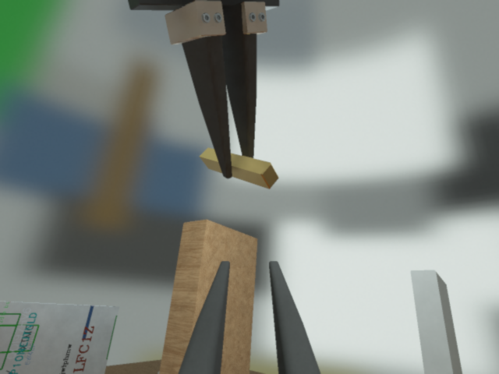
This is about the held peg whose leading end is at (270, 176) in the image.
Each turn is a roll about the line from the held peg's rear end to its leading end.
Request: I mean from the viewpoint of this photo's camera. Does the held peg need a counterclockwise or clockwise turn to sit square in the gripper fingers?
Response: clockwise
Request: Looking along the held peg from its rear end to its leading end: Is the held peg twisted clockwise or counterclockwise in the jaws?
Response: clockwise
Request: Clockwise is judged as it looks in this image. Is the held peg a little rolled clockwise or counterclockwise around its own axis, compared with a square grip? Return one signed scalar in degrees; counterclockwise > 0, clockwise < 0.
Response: 26
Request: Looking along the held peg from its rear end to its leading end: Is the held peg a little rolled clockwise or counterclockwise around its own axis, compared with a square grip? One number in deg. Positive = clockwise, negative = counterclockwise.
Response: 26
